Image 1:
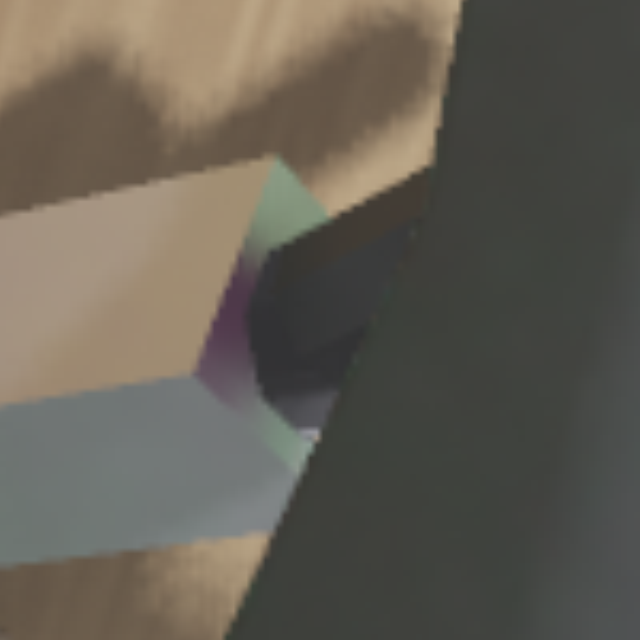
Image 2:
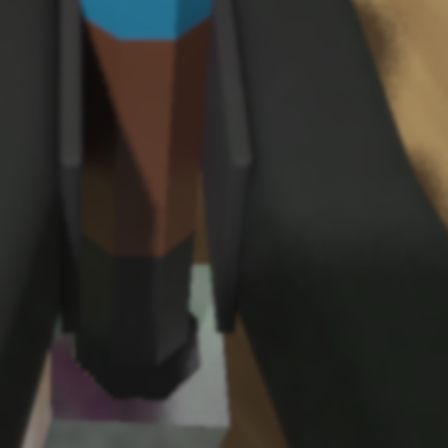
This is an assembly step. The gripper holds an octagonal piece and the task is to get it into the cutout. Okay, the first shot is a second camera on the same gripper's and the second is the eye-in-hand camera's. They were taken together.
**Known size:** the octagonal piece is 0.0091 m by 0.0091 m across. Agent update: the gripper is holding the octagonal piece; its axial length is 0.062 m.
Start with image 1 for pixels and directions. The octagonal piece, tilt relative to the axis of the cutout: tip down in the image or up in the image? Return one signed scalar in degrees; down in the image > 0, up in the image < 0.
15.1
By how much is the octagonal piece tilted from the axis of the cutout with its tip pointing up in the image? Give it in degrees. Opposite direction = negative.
-15.1
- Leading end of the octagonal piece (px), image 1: (330, 316)
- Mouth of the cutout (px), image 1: (311, 338)
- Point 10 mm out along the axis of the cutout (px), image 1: (459, 313)
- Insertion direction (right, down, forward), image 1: [-0.86, 0.21, 0.46]
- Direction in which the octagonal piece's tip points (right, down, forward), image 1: [-0.82, 0.45, 0.36]
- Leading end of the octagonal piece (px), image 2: (131, 322)
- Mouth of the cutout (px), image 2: (136, 339)
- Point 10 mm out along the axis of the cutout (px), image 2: (157, 283)
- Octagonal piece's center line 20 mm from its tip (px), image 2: (138, 148)
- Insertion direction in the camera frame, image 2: [-0.13, 0.61, 0.78]
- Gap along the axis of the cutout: 1.5 mm
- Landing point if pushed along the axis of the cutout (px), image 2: (129, 330)
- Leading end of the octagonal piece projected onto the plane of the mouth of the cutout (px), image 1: (309, 320)
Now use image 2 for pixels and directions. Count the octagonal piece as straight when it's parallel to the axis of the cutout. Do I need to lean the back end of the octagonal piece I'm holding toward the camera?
Yes.
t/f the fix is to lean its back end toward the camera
true
